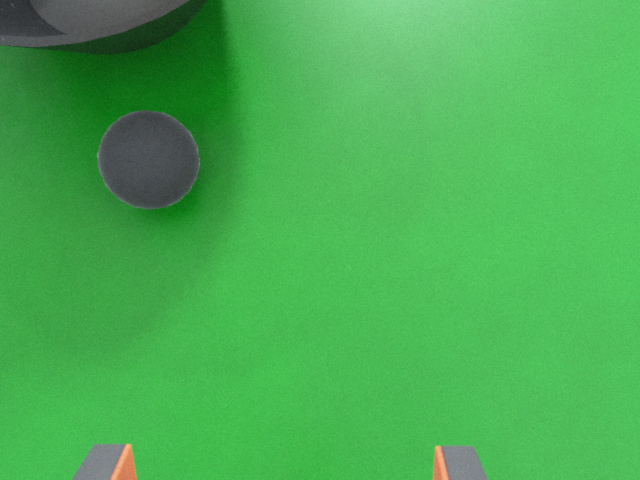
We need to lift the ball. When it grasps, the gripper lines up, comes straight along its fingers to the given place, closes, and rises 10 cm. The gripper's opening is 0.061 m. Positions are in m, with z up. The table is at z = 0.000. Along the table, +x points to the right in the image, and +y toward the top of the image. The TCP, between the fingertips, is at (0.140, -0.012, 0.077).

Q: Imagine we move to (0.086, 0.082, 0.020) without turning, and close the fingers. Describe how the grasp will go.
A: It's held firmly, and lifts cleanly.

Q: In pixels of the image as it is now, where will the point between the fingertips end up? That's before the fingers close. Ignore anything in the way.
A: (144, 163)

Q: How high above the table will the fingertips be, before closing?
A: 0.020 m

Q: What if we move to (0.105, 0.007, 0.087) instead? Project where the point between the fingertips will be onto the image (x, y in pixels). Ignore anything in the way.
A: (105, 367)

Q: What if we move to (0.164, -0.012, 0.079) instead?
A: (403, 469)
